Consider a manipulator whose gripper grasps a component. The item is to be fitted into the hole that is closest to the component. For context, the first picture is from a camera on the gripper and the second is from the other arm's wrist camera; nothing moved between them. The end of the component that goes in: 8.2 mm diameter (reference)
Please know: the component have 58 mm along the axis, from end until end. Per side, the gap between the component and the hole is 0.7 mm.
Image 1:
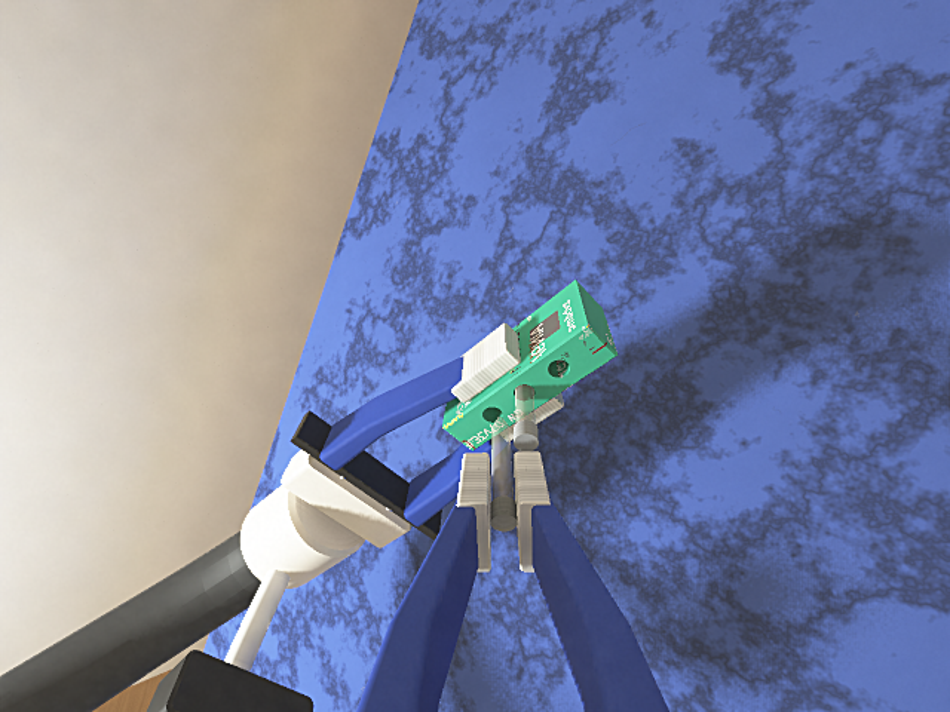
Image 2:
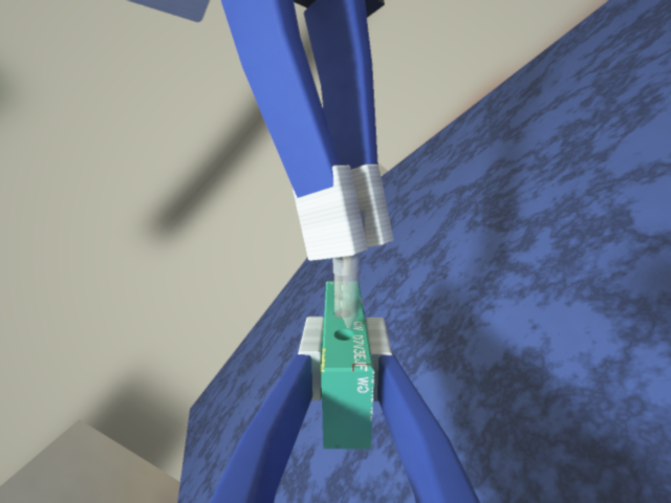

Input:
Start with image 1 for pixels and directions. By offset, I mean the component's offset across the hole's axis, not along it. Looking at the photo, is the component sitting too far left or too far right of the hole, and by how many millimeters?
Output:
Too far right, 3.8 mm

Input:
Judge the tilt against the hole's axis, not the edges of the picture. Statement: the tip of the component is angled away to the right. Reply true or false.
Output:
false
